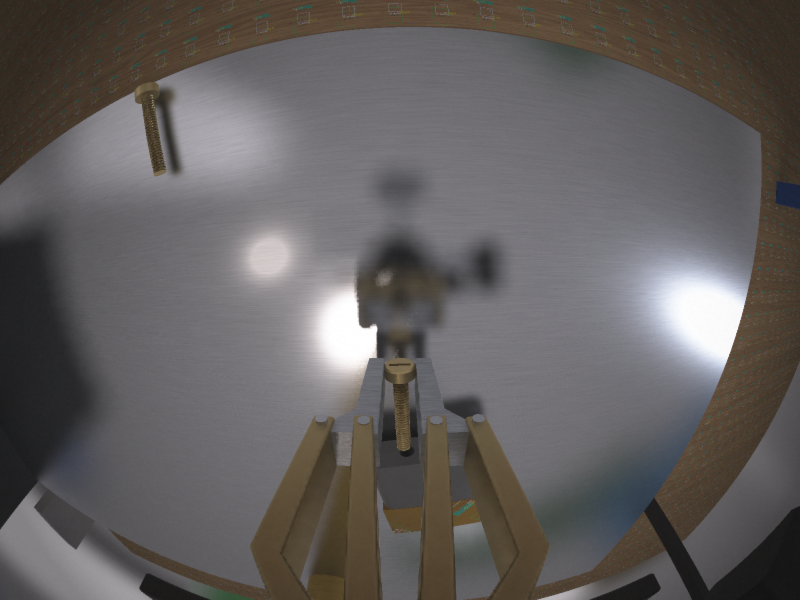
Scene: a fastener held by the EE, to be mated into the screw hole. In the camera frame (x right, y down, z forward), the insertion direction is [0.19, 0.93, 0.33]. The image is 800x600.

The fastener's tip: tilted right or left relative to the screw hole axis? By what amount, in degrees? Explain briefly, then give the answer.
Tip at [403, 446]
50 mm back along its center line: [400, 373]
If it were straight, that would be at [385, 376]
The difference has a component of 15.0 px right
At about 2.06 px/mm, that's 15.0 / 2.06 = 7.3 mm
Its back end leans asin(7.3 / 50) = 8° that way, so its tip points left
Answer: left, 8 degrees

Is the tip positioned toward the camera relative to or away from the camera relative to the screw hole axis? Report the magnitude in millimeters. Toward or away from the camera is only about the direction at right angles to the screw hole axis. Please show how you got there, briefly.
Tip at [403, 446], screw hole at [407, 451]
Gap along the axis ≈ 7.5 mm
Pushed straight in, it lands at [406, 455]
Its miss has a component of 3.4 px toward the camera
Scale that way ≈ 1.2 px/mm
Offset = 3.4 / 1.2 = 2.8 mm
Answer: toward, 2.8 mm
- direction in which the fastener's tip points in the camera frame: [0.04, 0.95, 0.31]
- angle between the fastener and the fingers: 91 degrees
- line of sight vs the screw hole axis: 44 degrees
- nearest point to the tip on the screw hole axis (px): [404, 442]
